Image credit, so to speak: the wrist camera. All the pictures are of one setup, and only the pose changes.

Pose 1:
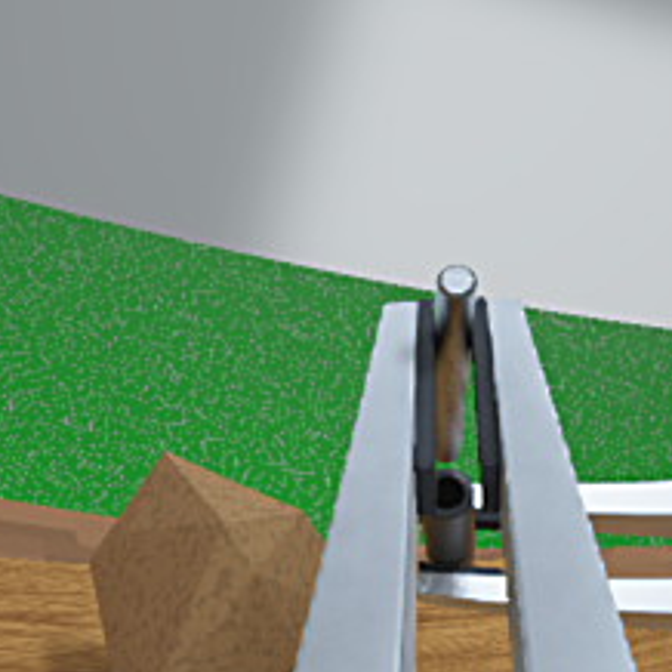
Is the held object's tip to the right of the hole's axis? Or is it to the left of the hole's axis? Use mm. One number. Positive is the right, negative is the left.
0.3
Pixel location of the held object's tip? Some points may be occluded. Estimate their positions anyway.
[445, 451]
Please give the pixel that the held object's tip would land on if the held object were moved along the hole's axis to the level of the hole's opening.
[446, 471]

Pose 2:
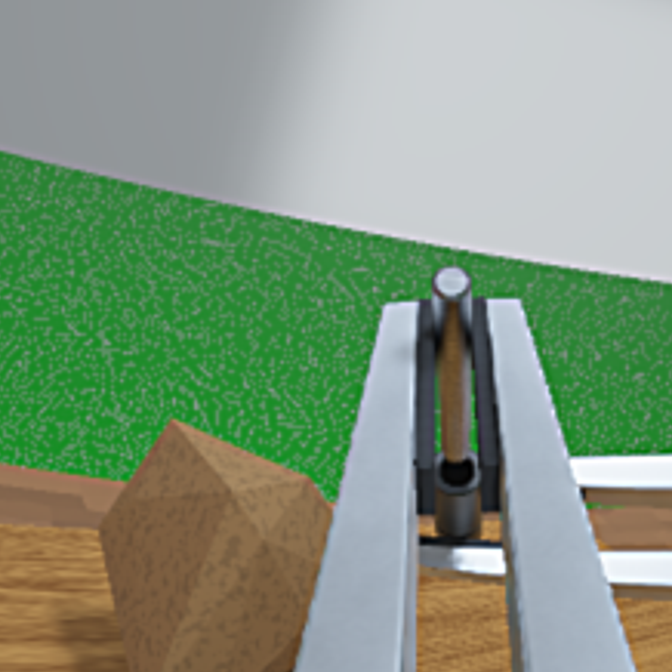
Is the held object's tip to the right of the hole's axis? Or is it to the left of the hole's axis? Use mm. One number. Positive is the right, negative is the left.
0.0
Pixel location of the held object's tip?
[456, 449]
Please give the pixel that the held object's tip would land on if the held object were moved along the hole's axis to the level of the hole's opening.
[456, 467]

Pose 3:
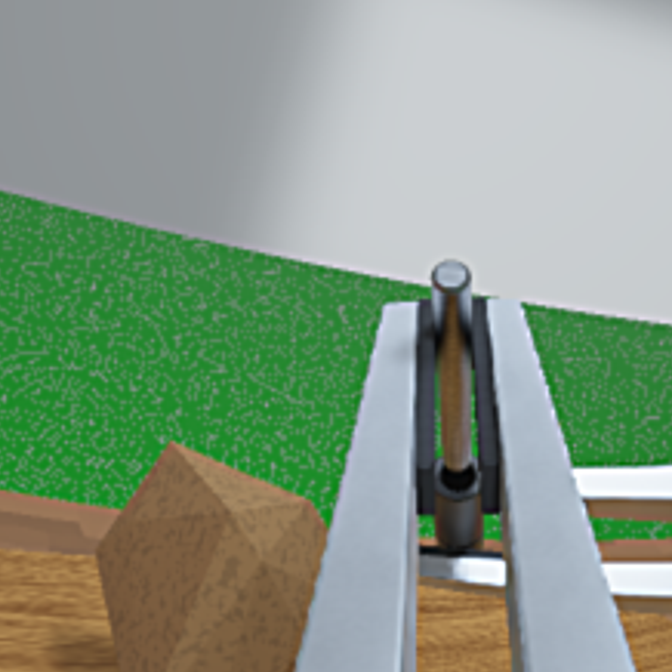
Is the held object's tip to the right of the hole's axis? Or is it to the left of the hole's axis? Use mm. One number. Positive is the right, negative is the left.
0.0
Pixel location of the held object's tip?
[457, 458]
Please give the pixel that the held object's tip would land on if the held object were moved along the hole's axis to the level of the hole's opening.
[457, 475]

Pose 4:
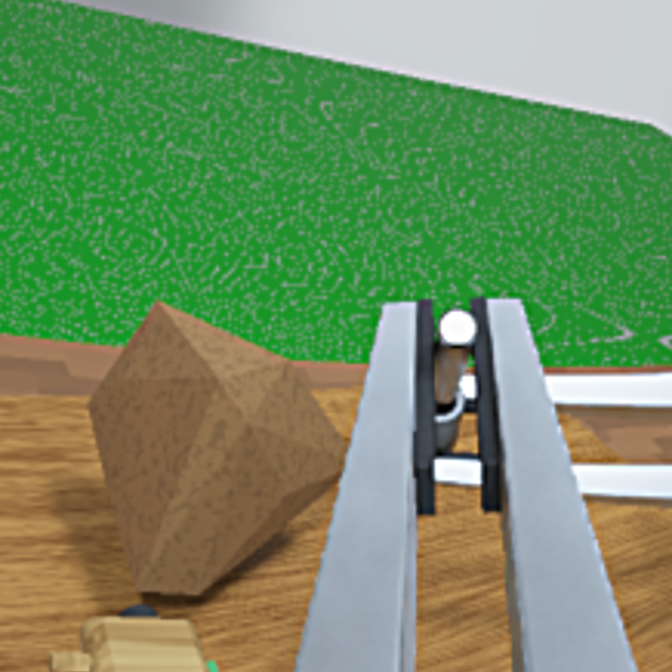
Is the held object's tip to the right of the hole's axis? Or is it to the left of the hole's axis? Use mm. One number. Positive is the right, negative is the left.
0.1
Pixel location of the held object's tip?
[444, 389]
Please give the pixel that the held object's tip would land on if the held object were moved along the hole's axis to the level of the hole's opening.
[441, 416]

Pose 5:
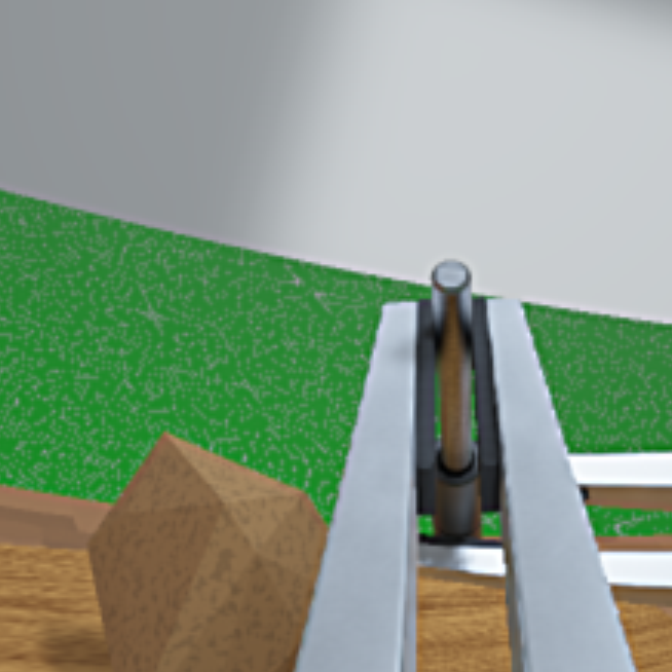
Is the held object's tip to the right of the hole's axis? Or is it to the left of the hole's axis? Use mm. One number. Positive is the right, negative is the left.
0.3
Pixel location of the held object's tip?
[457, 458]
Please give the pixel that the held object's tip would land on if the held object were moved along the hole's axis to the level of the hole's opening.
[457, 459]

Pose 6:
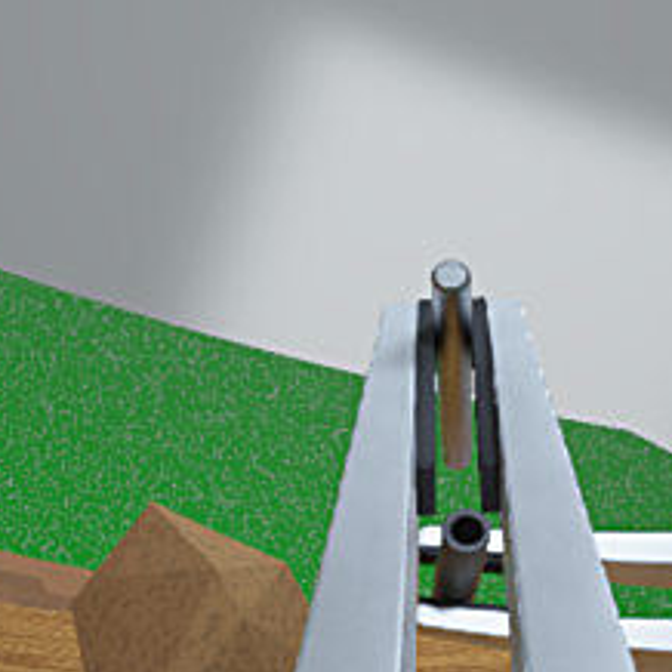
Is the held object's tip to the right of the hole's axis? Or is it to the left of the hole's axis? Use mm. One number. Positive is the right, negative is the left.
-3.8
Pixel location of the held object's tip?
[457, 458]
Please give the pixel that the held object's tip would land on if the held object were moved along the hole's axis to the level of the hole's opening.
[445, 531]

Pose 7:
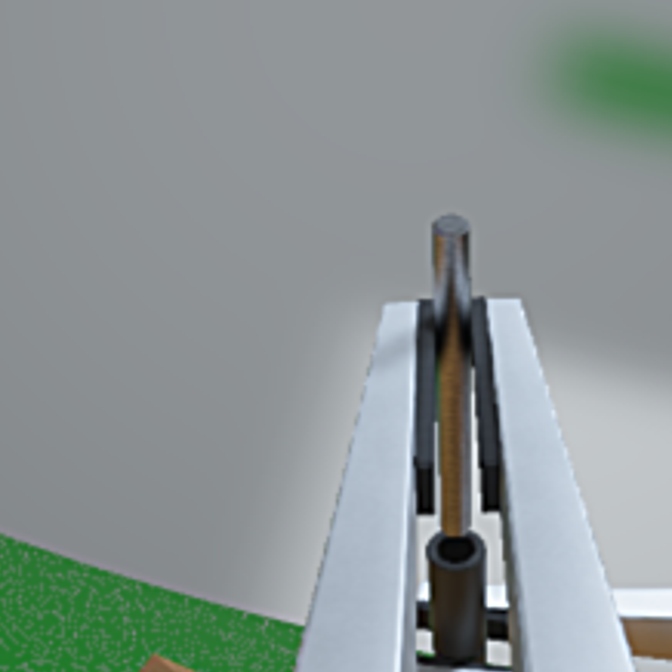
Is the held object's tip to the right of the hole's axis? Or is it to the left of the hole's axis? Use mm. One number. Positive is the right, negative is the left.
0.1
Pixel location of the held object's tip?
[455, 527]
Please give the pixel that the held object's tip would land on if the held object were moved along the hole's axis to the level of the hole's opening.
[456, 554]

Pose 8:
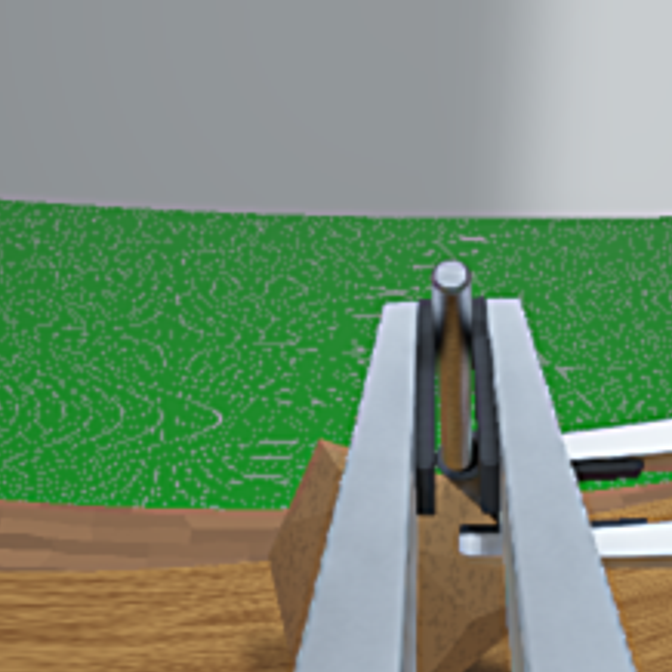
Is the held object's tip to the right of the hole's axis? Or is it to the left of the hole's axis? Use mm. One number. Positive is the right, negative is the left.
0.0
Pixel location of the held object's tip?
[457, 458]
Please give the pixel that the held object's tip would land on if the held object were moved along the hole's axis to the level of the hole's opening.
[463, 464]
